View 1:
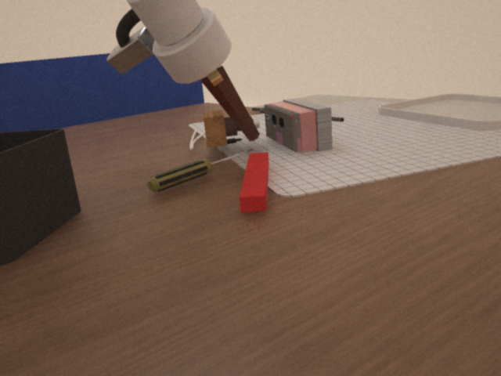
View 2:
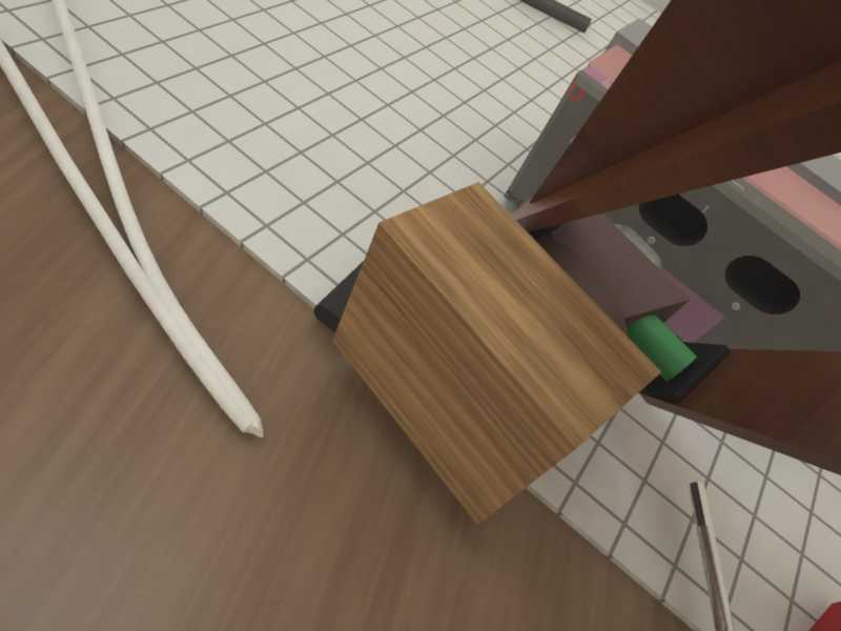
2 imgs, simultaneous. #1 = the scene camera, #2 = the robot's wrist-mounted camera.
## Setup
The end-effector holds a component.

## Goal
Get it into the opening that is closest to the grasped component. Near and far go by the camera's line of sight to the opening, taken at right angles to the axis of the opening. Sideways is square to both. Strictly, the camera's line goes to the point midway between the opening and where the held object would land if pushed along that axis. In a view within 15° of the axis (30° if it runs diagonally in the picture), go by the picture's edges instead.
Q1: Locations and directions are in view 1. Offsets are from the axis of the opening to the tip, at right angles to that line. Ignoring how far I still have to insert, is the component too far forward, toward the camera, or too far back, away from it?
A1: It's too far back.

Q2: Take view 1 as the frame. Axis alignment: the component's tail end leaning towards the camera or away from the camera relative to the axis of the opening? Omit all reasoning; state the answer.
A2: away

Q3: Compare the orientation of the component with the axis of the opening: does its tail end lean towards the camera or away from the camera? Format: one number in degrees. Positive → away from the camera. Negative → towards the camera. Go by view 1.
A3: 11

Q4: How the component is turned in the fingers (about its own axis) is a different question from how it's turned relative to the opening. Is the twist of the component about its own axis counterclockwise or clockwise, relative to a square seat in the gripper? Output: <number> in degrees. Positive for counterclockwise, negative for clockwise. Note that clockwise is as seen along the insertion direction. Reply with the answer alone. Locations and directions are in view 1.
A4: 20

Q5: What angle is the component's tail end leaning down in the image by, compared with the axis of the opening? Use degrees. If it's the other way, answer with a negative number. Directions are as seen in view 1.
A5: -1

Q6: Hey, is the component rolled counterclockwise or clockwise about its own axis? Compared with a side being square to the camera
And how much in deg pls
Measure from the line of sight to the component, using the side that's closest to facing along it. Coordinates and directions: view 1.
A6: Hard to tell from this view: somewhere between 28° clockwise and 6° counterclockwise. I'd look again from closer, or from another side.

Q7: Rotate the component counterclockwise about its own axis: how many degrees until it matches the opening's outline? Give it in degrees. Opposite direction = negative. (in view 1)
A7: 0
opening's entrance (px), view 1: x=274, y=119
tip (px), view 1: x=258, y=123
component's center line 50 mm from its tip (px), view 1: x=218, y=128
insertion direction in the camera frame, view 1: [0.96, -0.16, 0.24]
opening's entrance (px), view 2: x=672, y=217
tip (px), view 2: x=632, y=254
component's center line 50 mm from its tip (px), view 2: x=491, y=345
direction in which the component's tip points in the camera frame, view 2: [0.72, -0.39, 0.58]
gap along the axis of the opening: 19.8 mm
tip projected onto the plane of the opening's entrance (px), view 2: x=661, y=219
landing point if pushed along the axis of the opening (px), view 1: x=273, y=121

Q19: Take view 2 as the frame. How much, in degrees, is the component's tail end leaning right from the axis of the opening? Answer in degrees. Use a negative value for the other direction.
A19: -11

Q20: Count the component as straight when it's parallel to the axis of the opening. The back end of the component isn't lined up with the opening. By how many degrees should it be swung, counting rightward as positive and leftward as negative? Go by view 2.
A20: +11°
